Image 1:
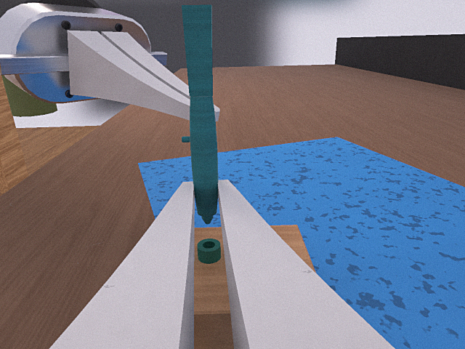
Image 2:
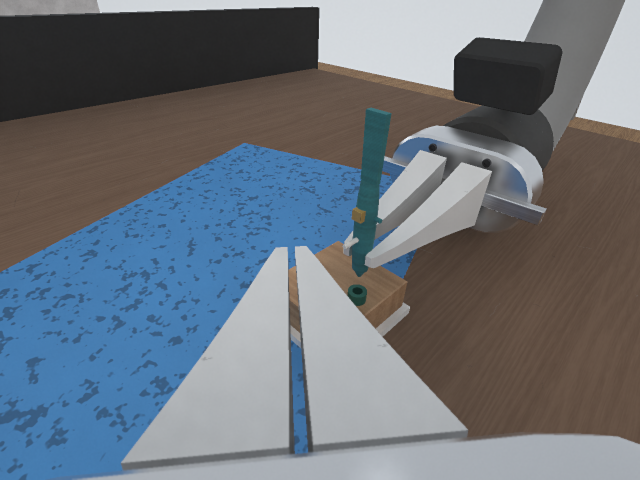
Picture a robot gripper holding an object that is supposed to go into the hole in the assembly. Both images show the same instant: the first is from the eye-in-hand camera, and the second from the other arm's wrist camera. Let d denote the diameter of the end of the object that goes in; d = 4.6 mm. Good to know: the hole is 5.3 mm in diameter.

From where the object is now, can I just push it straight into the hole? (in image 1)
Yes. It's lined up and straight, so slide it straight in.
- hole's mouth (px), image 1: (208, 244)
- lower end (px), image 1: (207, 222)
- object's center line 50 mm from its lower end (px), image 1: (201, 97)
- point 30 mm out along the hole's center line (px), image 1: (205, 177)
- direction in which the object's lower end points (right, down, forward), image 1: [0.02, 0.93, 0.37]
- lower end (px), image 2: (359, 275)
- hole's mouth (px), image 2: (357, 290)
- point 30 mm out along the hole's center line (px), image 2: (363, 243)
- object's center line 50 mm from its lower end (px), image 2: (370, 183)
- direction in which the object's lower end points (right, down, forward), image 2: [-0.03, 0.82, 0.58]
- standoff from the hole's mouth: 10.2 mm
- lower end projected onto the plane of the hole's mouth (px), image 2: (357, 290)
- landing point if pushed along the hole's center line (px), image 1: (208, 244)
